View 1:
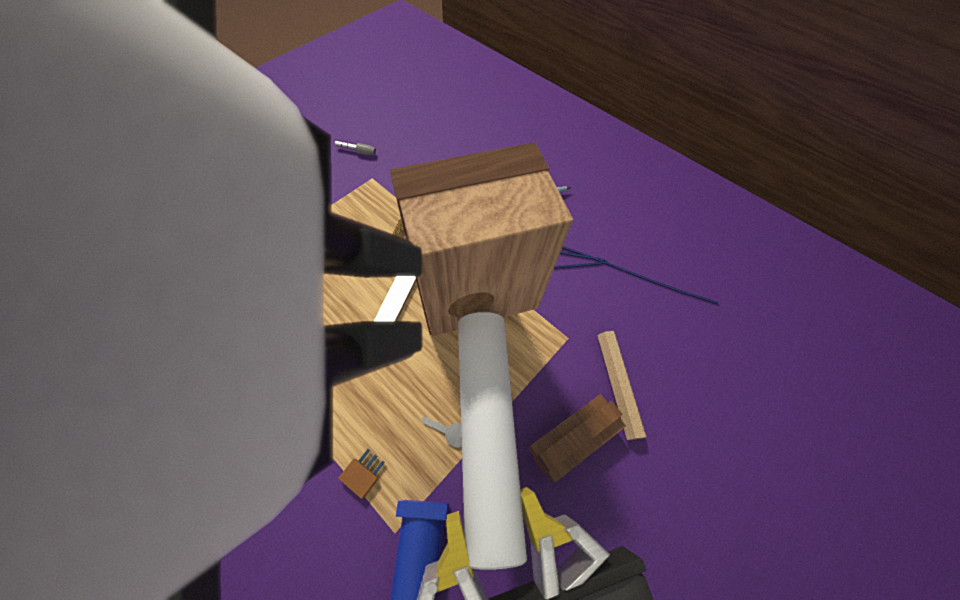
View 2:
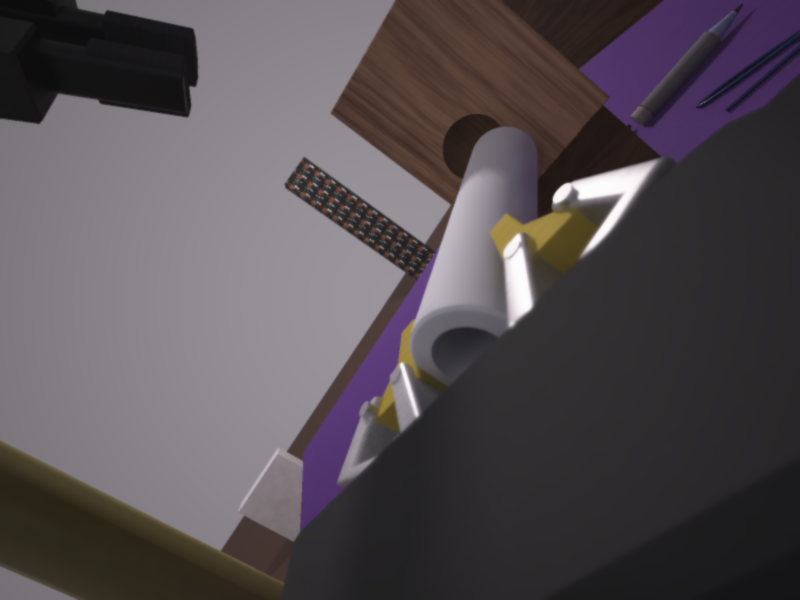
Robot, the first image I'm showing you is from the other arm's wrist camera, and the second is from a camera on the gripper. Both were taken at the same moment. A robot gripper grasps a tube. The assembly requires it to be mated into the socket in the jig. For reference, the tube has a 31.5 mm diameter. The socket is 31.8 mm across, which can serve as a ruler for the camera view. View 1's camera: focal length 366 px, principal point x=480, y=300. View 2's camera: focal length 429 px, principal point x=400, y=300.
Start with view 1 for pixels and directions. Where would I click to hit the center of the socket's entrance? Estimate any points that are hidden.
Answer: x=471, y=305
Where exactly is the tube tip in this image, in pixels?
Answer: x=481, y=322
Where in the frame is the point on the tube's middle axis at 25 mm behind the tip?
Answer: x=483, y=357
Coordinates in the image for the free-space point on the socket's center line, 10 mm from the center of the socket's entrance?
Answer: x=476, y=318
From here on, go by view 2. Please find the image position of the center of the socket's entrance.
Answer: x=474, y=148
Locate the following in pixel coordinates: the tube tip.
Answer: x=503, y=160
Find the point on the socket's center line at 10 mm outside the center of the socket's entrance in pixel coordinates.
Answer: x=475, y=151
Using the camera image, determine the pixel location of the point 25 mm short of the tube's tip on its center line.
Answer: x=500, y=180
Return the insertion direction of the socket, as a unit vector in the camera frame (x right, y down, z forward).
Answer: [0.11, -0.45, 0.88]
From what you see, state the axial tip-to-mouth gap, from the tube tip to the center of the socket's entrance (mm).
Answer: 7.6
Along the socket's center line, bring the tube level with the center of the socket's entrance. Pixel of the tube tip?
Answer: x=502, y=157
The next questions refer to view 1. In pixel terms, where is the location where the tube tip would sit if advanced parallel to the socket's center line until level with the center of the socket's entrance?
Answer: x=477, y=312
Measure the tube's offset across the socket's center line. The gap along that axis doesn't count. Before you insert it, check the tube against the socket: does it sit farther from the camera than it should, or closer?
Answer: Farther
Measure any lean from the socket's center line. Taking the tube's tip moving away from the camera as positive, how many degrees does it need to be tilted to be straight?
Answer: -2°
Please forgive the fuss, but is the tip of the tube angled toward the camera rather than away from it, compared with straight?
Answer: No
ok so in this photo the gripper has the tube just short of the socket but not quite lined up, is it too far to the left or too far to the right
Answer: too far to the right
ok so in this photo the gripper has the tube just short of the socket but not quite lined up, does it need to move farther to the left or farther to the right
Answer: farther to the left
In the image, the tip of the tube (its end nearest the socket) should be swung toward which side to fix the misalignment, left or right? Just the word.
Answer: left
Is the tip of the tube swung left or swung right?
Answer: It's swung right.
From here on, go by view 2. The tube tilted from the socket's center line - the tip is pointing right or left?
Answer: Right
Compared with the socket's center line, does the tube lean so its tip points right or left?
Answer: Right
